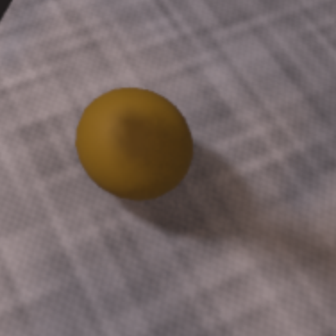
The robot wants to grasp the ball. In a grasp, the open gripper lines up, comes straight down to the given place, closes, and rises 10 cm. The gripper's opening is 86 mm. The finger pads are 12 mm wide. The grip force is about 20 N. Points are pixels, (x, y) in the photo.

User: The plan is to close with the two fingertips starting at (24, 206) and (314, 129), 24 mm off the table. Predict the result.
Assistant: It slips out of the fingers as they lift.
